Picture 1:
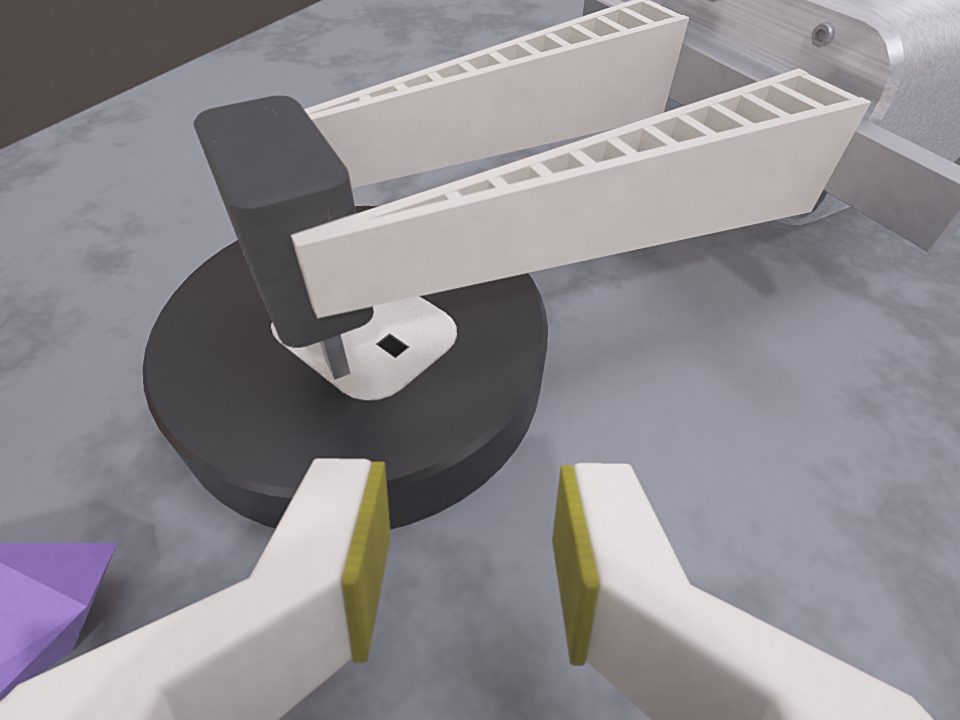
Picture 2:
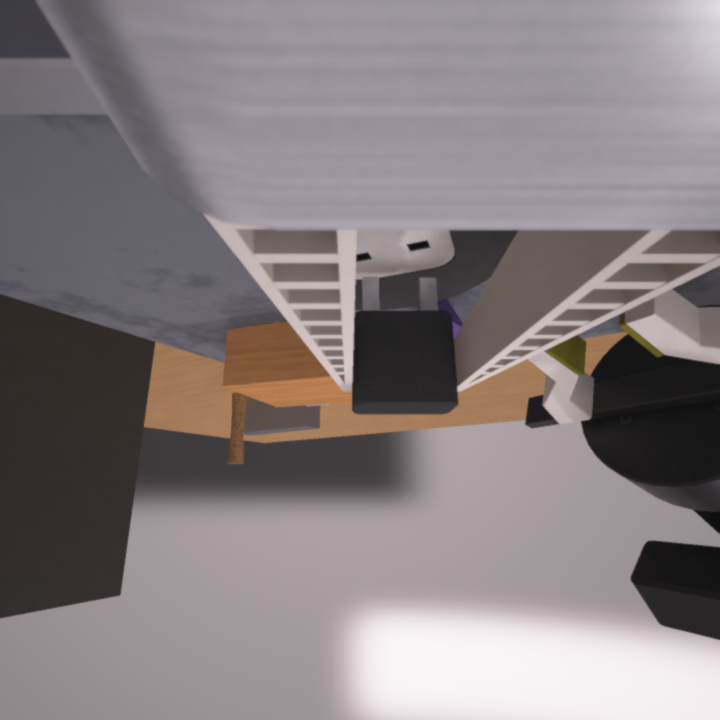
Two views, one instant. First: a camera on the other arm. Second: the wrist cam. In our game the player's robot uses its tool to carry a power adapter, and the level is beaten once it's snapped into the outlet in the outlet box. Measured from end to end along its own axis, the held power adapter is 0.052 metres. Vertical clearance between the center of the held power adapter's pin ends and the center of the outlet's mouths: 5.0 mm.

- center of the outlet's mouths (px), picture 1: (363, 325)
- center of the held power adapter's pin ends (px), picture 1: (323, 338)
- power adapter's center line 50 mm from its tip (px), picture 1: (268, 149)
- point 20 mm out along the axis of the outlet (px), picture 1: (351, 266)
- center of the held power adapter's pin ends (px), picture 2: (398, 279)
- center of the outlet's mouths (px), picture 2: (388, 251)
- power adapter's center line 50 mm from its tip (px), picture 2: (403, 405)
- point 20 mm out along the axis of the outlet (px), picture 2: (390, 301)
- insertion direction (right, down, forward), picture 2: [0.00, -0.96, 0.29]
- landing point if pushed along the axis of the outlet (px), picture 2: (398, 267)
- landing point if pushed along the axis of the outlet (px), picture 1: (327, 352)
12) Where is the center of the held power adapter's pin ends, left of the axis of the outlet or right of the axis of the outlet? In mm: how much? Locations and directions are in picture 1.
left, 10.6 mm
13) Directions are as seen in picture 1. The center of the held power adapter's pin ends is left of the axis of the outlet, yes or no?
yes
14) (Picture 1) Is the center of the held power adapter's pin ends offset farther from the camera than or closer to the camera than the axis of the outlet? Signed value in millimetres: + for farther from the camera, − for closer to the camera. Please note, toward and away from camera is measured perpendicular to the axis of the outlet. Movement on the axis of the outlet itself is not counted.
-6.6
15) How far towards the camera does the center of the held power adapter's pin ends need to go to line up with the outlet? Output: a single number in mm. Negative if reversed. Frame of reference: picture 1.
-6.6
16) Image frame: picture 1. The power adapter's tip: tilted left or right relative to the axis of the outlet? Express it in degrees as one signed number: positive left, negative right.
0
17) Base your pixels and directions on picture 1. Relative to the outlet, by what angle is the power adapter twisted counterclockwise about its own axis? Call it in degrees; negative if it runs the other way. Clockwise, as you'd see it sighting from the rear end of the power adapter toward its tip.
-21
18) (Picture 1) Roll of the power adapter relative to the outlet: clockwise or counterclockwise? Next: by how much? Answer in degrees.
clockwise, 21 degrees
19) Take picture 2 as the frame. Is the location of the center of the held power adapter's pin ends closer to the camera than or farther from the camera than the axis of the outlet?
farther
